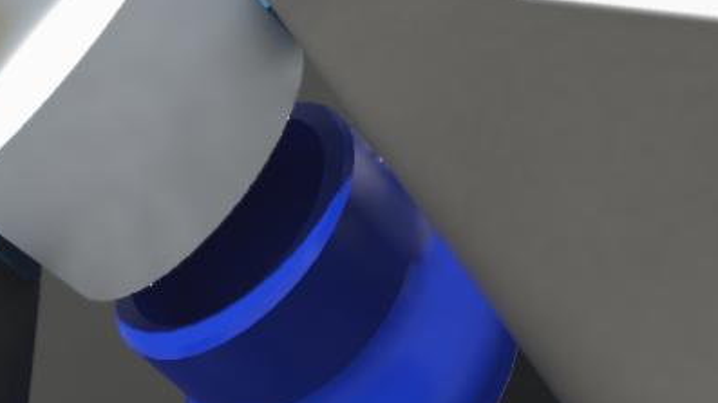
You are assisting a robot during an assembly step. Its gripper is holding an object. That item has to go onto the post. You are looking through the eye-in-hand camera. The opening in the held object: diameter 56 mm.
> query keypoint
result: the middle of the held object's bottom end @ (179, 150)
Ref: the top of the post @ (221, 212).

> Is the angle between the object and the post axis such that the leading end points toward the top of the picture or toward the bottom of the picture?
up

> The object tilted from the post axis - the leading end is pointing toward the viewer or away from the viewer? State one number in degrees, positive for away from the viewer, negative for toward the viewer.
-1

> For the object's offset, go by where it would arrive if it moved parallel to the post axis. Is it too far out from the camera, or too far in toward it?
Too far out from the camera, 5.8 mm.

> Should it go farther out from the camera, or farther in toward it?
Farther in toward the camera, 5.8 mm.

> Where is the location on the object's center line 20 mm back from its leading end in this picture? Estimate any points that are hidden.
(96, 82)

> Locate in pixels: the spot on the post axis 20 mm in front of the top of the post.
(144, 138)

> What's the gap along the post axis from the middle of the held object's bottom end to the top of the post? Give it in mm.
11.3 mm

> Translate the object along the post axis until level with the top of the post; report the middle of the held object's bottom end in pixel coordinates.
(220, 190)

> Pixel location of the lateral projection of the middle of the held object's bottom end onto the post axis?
(178, 171)
